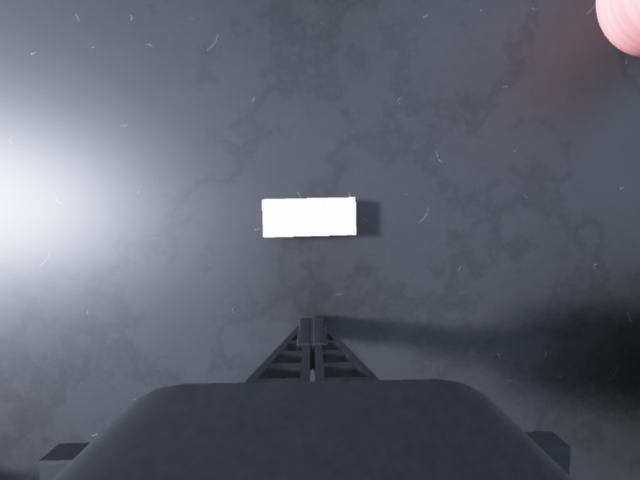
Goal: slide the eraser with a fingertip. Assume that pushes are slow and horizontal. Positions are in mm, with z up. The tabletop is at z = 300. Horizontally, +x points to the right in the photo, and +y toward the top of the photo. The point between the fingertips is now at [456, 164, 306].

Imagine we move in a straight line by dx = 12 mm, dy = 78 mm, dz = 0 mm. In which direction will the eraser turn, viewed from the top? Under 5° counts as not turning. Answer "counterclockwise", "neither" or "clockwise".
counterclockwise

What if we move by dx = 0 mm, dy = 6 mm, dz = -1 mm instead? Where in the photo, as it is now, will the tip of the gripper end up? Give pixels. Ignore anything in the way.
[312, 318]

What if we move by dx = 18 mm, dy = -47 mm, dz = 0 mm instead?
[341, 402]
